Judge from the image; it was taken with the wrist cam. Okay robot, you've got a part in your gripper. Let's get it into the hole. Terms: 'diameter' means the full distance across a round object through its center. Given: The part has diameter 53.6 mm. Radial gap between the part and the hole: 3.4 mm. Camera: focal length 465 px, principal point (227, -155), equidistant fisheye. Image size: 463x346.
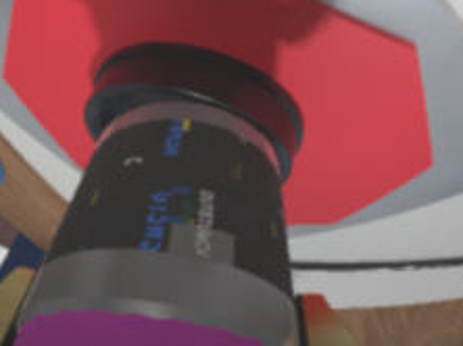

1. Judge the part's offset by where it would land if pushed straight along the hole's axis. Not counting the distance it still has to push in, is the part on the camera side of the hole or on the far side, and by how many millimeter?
On the camera side, 11.1 mm.

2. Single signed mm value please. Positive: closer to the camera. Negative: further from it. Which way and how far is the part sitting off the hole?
11.1

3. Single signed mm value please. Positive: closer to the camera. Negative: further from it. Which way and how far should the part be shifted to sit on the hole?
-11.1

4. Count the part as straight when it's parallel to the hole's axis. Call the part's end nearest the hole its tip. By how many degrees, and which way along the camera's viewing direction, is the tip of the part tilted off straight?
22° away from the camera

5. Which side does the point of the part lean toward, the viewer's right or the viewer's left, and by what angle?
The viewer's left, 6°

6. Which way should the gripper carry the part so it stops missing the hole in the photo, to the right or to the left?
It should carry it to the left.

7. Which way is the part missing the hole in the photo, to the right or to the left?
It's missing it to the right.
